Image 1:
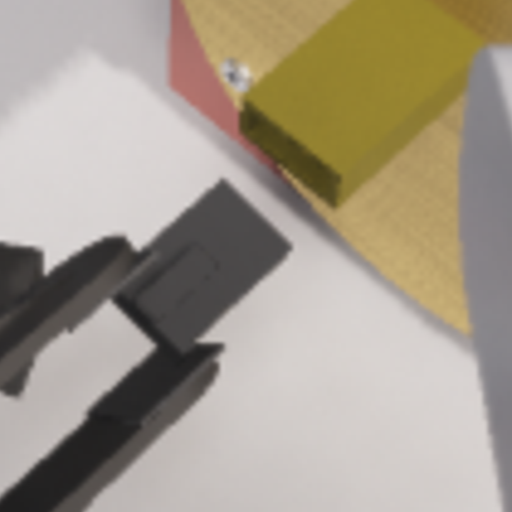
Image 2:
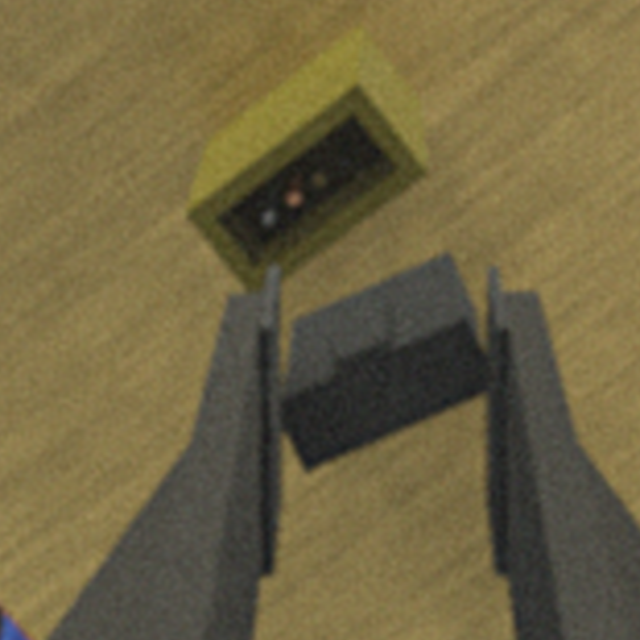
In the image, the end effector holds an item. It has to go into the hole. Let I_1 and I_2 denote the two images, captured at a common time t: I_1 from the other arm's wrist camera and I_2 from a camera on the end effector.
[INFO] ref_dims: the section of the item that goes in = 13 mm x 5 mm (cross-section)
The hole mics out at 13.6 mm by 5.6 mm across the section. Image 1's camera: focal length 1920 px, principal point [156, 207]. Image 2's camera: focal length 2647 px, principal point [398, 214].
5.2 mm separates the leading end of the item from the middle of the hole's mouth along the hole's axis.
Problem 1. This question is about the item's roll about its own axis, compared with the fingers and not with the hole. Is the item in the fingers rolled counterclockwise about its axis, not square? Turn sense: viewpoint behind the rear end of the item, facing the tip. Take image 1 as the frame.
yes

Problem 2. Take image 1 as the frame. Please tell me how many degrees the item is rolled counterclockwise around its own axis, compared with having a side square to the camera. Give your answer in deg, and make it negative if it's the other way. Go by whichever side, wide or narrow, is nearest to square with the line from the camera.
7

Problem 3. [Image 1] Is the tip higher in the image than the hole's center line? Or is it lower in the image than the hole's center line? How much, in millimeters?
lower, 3.3 mm

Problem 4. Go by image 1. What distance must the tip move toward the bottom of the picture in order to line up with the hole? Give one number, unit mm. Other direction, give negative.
-3.3

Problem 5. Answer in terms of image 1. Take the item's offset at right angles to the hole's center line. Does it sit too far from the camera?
Yes.

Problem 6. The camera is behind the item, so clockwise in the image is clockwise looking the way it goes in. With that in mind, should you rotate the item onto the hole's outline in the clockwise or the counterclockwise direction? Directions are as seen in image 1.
Rotate it in the counterclockwise direction.

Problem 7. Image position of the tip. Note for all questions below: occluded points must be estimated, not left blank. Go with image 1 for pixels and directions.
[255, 217]

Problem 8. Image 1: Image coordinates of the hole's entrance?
[288, 153]

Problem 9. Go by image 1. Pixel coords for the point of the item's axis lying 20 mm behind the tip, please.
[147, 314]

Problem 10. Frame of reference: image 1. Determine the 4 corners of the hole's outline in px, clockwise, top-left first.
[250, 109], [330, 174], [326, 197], [248, 133]

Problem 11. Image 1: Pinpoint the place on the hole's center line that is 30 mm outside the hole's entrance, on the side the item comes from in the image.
[119, 303]

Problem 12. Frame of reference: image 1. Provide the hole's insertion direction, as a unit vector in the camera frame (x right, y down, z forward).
[0.70, -0.62, 0.36]

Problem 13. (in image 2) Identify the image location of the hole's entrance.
[306, 193]

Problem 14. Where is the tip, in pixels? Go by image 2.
[384, 313]

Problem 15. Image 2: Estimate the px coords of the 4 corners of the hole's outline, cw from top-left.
[213, 217], [354, 111], [398, 169], [258, 274]

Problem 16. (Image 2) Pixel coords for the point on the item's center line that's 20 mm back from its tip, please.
[384, 391]

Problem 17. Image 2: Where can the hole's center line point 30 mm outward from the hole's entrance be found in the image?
[293, 294]

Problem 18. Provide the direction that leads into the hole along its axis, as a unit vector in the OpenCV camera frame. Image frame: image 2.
[-0.01, -0.23, 0.97]

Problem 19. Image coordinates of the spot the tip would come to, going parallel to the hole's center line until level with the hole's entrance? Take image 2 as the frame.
[384, 295]

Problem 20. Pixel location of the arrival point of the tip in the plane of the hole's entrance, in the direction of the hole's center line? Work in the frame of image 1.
[282, 192]
